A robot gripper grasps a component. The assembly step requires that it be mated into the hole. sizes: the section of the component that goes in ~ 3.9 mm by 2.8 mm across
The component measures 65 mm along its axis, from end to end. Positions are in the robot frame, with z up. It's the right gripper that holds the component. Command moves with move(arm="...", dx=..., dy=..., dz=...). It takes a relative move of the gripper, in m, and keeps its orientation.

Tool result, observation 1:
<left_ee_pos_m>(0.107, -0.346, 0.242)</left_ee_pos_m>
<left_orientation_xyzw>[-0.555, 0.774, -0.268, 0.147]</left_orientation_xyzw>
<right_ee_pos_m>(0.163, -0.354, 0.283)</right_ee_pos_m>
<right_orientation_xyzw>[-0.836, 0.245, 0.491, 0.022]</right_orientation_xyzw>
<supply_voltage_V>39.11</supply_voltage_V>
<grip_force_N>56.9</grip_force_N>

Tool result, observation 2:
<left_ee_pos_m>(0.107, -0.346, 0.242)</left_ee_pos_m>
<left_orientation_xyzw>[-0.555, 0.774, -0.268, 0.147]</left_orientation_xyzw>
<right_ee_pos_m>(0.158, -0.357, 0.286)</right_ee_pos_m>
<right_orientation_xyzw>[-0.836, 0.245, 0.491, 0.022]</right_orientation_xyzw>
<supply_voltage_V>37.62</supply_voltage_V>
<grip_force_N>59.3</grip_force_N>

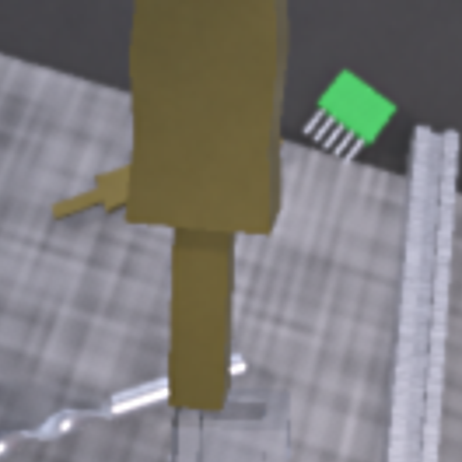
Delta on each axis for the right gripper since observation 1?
(-0.005, -0.003, 0.003)
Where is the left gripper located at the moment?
(0.107, -0.346, 0.242)
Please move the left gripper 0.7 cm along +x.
move(arm="left", dx=0.007, dy=0.000, dz=0.000)
